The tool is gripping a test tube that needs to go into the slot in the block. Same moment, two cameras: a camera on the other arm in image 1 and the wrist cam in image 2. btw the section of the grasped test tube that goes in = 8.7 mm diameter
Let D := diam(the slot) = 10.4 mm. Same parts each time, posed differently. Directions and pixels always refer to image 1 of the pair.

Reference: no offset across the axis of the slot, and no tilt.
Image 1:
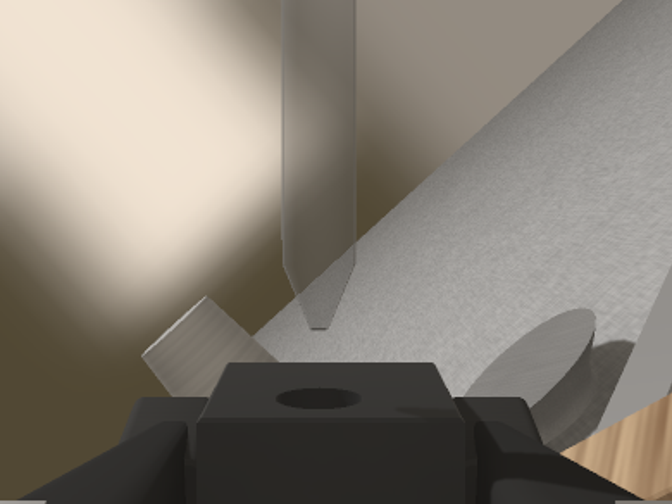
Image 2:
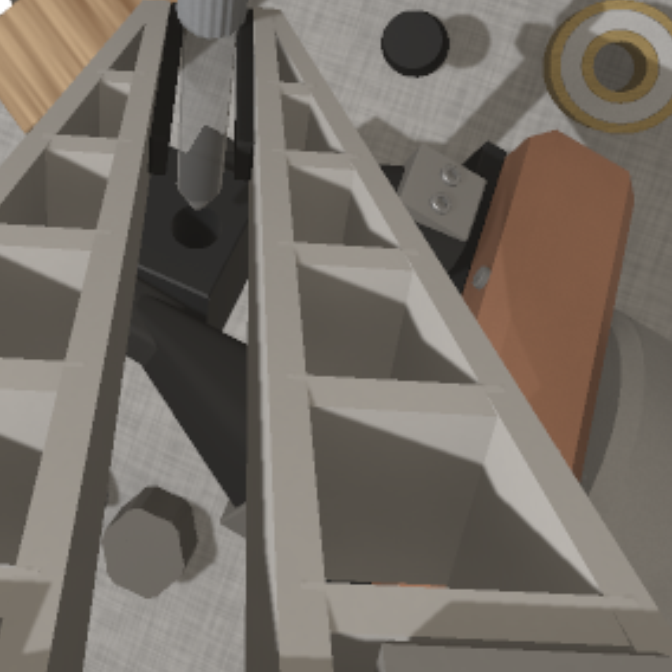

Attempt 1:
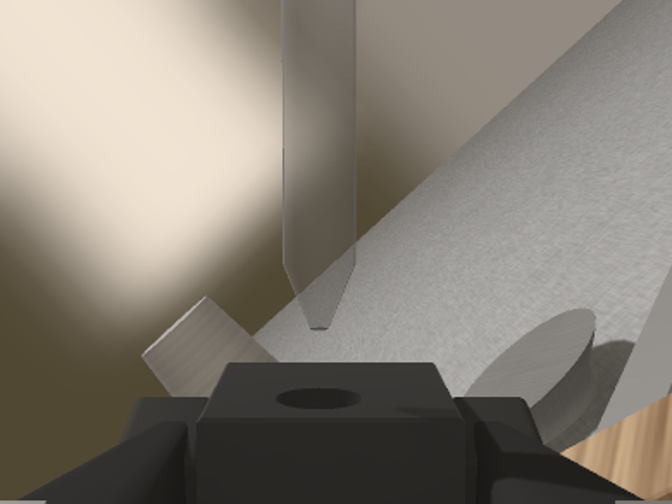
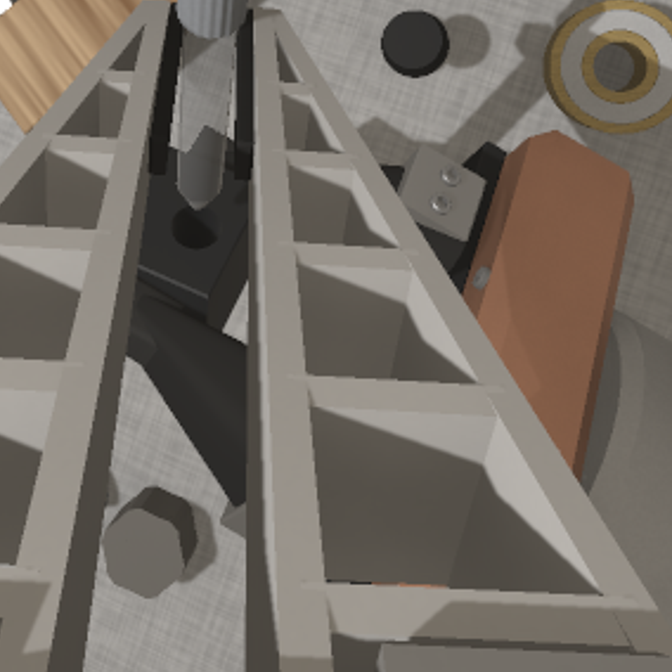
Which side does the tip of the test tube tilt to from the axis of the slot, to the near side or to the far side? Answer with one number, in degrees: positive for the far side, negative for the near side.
0
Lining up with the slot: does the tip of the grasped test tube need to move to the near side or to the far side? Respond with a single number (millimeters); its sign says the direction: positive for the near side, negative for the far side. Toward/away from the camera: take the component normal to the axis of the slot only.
0
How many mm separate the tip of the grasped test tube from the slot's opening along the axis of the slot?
8 mm

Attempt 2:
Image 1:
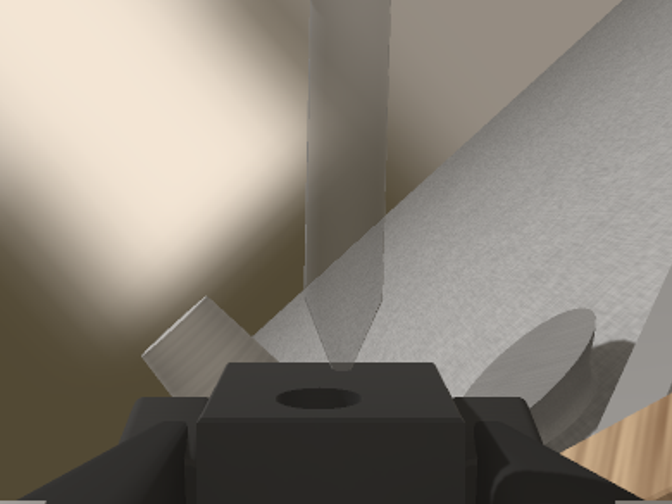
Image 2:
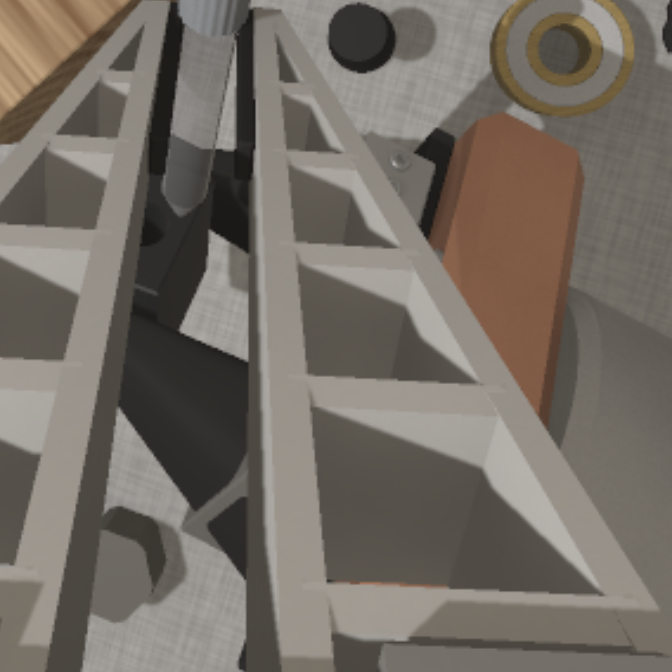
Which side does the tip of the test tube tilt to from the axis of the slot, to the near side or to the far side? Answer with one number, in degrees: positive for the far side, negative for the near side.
3
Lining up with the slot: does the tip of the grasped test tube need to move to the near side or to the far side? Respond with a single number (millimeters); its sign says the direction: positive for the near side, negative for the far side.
-7
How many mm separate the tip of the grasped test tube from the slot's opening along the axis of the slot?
5 mm

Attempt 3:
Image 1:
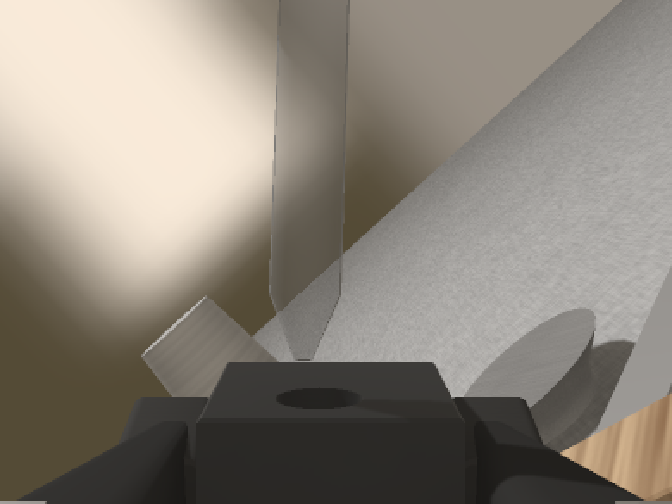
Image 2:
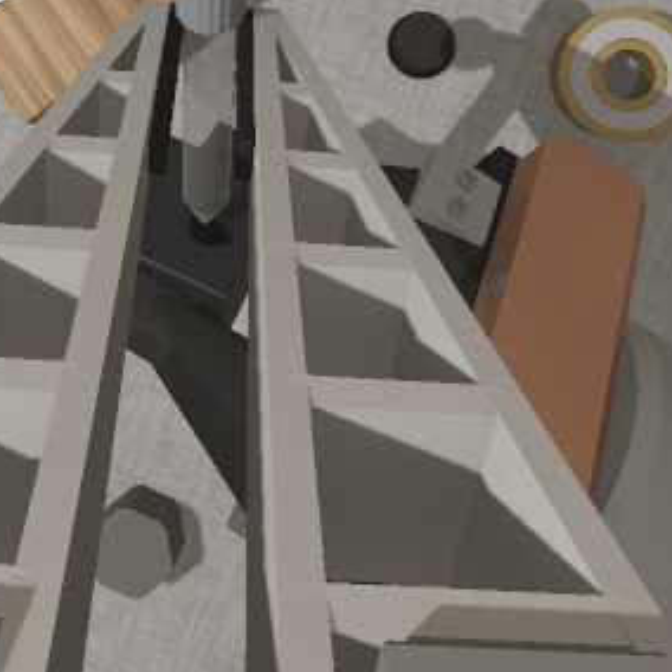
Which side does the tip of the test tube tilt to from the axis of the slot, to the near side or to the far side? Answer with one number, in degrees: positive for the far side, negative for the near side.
-6
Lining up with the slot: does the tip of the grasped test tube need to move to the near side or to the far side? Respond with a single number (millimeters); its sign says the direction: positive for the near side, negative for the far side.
1
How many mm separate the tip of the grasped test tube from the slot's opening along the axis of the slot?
4 mm
